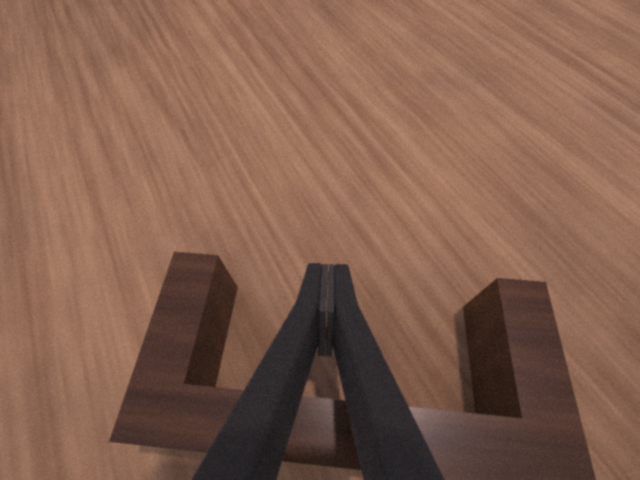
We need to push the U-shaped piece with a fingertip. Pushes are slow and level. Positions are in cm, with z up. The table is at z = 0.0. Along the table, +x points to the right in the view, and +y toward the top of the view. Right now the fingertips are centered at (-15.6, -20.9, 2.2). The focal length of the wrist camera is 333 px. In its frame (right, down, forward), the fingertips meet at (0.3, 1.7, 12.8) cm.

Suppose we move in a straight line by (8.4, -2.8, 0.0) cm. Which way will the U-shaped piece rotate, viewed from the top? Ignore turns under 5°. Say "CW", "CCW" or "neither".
CW

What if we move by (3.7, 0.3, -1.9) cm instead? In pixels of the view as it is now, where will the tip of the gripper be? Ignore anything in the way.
(411, 294)
